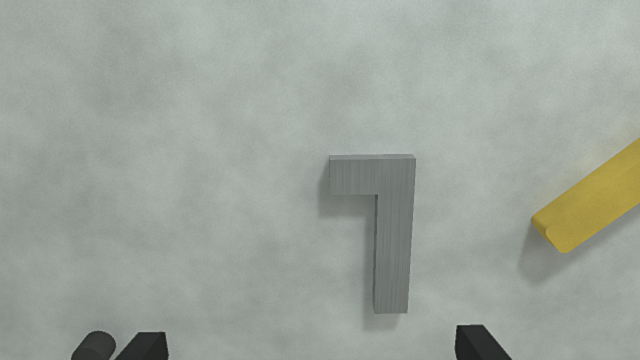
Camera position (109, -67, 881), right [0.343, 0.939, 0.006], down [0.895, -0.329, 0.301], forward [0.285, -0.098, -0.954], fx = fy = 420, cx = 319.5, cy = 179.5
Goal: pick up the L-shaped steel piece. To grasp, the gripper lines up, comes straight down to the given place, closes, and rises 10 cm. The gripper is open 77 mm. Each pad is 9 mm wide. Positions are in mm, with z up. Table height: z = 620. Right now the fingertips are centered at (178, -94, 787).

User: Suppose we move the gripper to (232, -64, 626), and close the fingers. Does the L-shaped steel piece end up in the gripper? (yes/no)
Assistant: yes

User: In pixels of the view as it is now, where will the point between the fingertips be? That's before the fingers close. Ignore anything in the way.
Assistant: (385, 229)

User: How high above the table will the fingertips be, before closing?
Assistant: 6 mm

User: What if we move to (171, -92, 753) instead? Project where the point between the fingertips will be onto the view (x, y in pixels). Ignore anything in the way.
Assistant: (312, 255)

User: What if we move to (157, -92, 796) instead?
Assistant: (286, 293)

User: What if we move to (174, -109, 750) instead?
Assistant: (269, 272)

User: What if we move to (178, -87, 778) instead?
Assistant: (336, 311)
